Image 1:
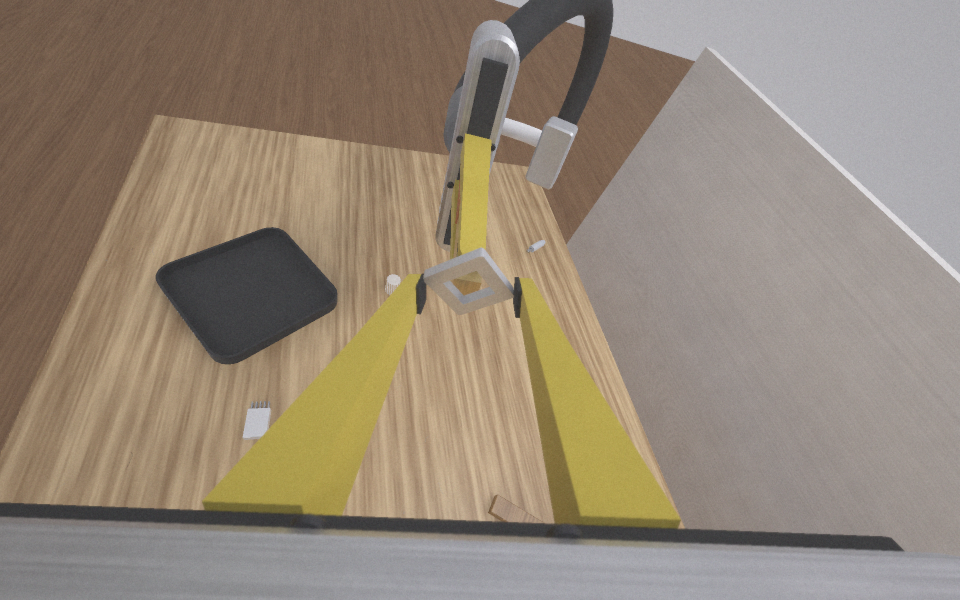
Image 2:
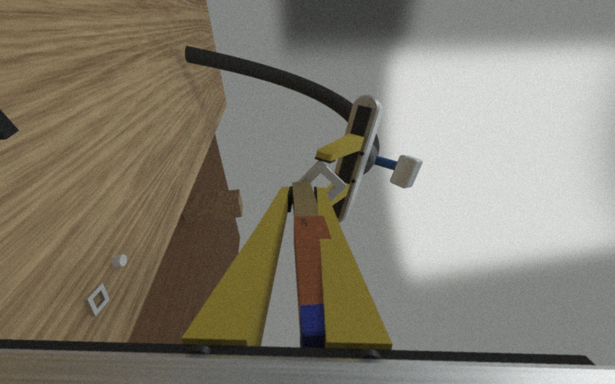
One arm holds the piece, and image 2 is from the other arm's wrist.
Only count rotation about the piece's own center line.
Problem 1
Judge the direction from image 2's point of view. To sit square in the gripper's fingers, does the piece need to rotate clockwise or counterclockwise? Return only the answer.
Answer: Counterclockwise
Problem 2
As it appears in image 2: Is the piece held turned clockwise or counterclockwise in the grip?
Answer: Clockwise
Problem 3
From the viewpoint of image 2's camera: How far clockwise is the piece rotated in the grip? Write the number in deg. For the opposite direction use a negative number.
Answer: +31
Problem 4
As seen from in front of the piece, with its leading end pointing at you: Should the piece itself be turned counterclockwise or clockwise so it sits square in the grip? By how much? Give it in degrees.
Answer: Counterclockwise, 31 degrees
